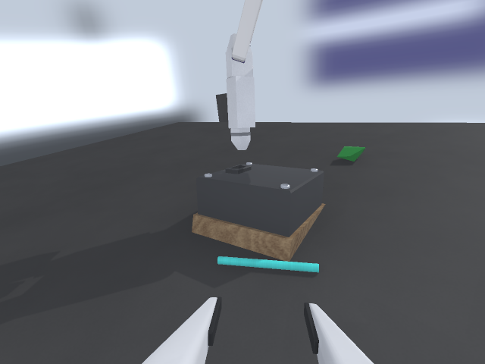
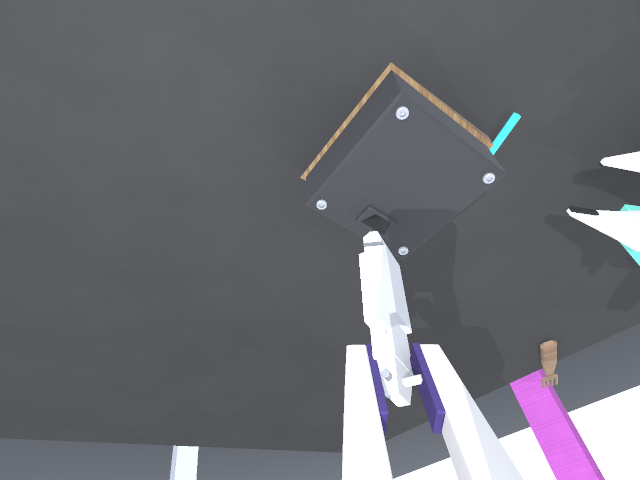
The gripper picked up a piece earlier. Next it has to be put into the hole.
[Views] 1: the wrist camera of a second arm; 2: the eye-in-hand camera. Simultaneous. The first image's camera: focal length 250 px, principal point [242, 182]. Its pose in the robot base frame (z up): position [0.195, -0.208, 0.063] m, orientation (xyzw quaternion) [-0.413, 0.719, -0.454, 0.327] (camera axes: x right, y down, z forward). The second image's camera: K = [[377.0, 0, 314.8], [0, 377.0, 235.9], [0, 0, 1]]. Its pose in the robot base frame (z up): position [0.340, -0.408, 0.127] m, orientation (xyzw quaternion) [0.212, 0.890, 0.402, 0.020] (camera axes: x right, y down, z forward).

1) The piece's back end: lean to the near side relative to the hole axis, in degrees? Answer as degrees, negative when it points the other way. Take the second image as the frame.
-1
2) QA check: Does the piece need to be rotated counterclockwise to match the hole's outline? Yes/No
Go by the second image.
Yes
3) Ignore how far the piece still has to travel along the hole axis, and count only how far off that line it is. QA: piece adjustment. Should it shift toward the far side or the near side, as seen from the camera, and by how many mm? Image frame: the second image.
Far side, 4 mm
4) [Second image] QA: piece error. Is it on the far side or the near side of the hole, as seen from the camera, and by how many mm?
Near side, 4 mm
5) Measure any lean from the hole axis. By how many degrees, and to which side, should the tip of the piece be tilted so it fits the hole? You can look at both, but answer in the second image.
2° to the left
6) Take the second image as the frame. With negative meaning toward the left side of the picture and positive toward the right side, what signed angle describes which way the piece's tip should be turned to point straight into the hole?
-2°
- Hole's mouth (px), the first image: [238, 167]
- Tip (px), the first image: [242, 149]
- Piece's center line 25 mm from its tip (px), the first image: [241, 113]
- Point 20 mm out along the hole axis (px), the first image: [238, 138]
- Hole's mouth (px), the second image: [377, 223]
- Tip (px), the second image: [375, 234]
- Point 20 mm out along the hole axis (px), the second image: [383, 253]
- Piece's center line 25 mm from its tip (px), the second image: [381, 278]
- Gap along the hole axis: 12 mm
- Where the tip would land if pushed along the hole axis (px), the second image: [372, 218]
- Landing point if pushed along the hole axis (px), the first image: [243, 166]
